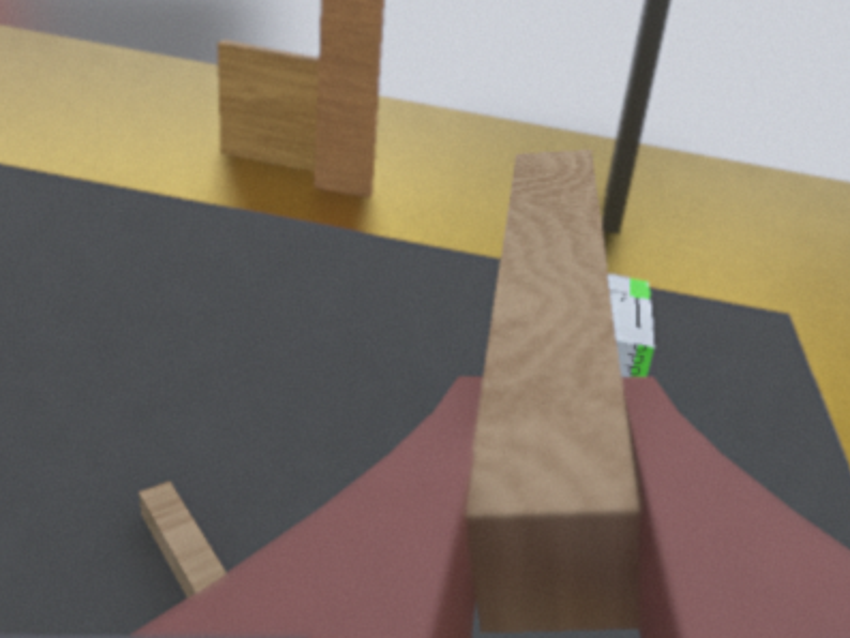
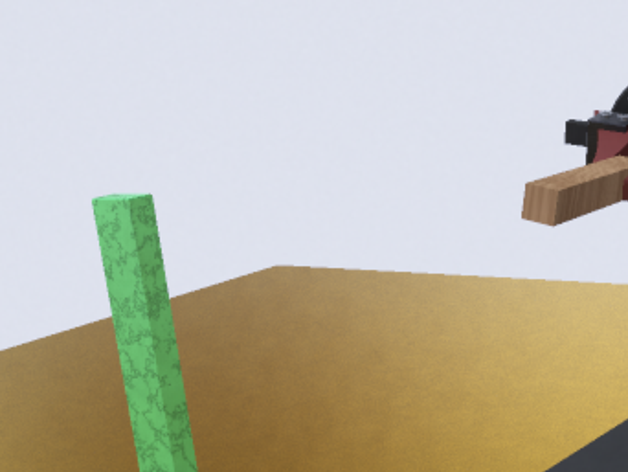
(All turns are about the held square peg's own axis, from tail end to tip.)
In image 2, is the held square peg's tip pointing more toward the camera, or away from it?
toward

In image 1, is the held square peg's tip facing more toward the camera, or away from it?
away

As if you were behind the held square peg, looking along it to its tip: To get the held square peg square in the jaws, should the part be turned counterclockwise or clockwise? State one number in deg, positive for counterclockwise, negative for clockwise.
-3
